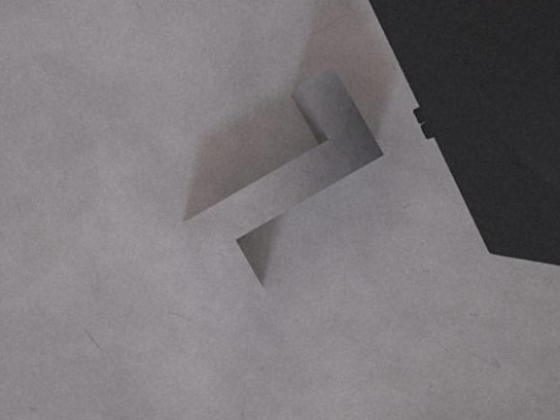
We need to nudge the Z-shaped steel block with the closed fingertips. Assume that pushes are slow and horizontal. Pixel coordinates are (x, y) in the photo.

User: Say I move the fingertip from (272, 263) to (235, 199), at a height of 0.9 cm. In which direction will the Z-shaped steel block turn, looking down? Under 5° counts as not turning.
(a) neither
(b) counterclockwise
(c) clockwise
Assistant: c
